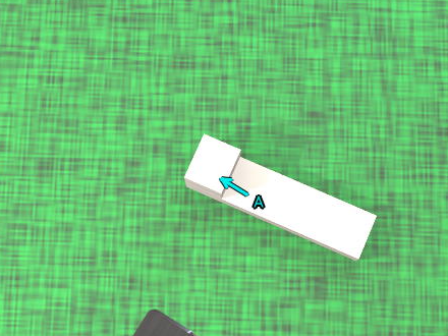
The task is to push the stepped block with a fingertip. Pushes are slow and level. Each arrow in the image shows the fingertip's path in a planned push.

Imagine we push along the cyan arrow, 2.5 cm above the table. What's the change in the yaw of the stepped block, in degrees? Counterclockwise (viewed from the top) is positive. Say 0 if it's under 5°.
0
